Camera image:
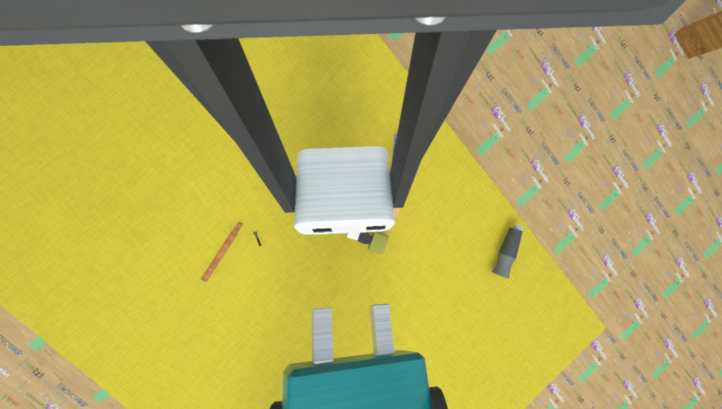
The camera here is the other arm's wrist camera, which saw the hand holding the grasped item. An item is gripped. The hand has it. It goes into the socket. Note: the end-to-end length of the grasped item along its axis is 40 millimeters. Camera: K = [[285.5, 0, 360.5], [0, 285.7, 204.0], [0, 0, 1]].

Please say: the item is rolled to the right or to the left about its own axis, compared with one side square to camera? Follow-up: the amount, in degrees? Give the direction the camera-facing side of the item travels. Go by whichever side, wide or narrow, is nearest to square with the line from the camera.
right, 18°
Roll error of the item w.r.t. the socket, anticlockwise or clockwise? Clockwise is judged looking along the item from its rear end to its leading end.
clockwise
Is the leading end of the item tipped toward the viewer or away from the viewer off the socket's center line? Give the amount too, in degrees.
0°
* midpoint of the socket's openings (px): (349, 229)
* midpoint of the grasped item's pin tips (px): (351, 306)
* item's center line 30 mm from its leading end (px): (357, 404)
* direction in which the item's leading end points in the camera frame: [-0.08, -0.92, 0.38]
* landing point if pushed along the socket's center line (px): (348, 227)
